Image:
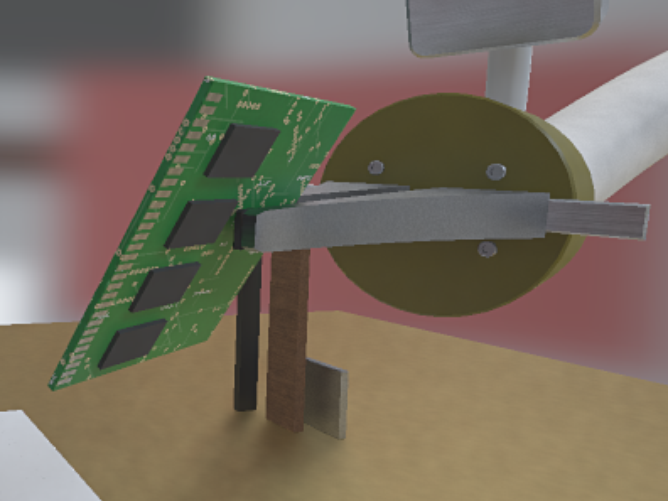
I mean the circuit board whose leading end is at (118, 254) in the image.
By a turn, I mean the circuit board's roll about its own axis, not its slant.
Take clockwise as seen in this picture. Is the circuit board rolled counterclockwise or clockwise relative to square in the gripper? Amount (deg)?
Clockwise, 28.7°
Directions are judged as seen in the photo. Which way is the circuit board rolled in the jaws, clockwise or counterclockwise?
Clockwise
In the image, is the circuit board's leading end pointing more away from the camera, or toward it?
Toward
